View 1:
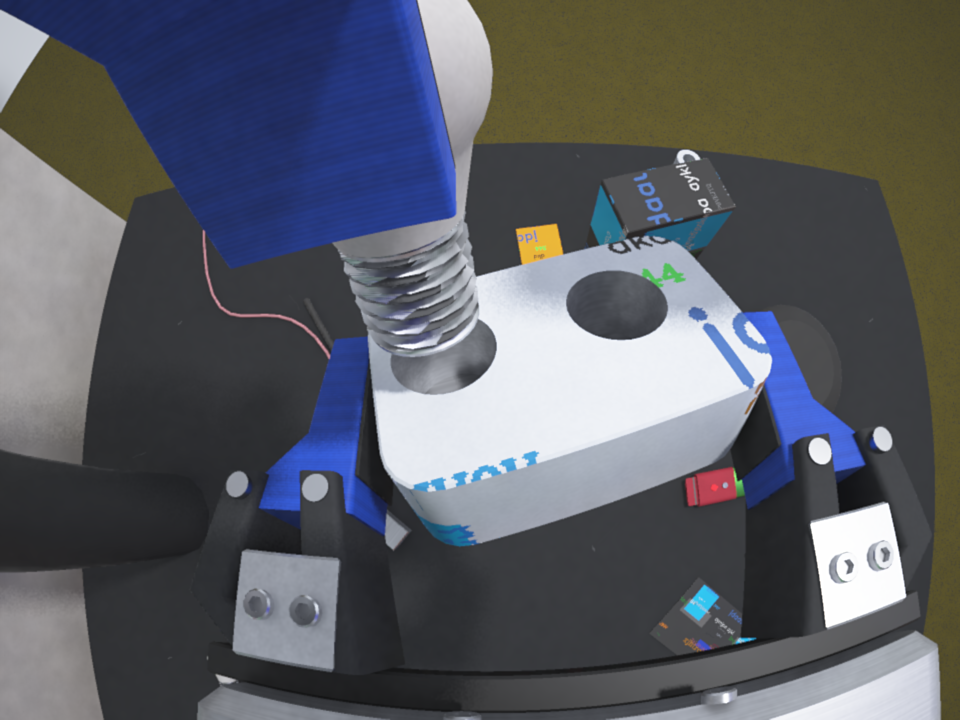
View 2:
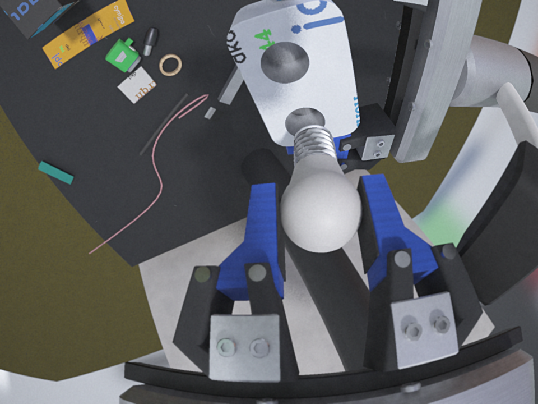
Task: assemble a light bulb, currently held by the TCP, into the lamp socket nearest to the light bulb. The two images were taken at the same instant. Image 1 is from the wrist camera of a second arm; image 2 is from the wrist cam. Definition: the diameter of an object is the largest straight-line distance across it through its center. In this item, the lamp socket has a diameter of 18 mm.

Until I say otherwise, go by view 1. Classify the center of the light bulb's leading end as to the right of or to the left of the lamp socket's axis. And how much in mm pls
1.1 mm left
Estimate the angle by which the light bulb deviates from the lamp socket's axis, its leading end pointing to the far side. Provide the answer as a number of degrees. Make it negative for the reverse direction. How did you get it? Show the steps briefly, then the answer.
If it were straight, the light bulb would be seen about 49° from end-on
It's seen about 50° from end-on
Its tail end leans 50 - 49 = 1° to the far side, so its leading end points to the near side
Answer: -1
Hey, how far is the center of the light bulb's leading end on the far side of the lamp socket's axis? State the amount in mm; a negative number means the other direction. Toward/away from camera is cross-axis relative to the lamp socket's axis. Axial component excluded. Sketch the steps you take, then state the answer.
View 1: leading end at (424, 317), lamp socket at (442, 351)
View 2: leading end at (313, 139), lamp socket at (305, 123)
Let g be the gap along the axis, d the offset away from view 1's camera, and s the offset to the right in view 1
s ≈ -1.1 mm
In view 1 it looks 5.4 mm out along the axis: 0.7 g + 0.72 d + 0.01 s = 5.4
In view 2 it looks 2.3 mm across the axis (right is positive): -0.99 d - 0.17 s = 2.3
Solving: g = 9.9 mm, d = -2.1 mm
Answer: -2.1
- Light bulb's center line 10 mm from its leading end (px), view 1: (409, 262)
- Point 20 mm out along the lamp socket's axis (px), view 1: (412, 252)
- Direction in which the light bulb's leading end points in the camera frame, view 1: [0.13, 0.67, 0.73]
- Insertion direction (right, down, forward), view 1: [0.15, 0.65, 0.74]
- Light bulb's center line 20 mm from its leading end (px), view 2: (317, 176)
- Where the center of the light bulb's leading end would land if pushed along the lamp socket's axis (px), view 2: (310, 124)
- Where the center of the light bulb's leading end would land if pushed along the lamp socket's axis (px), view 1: (439, 362)
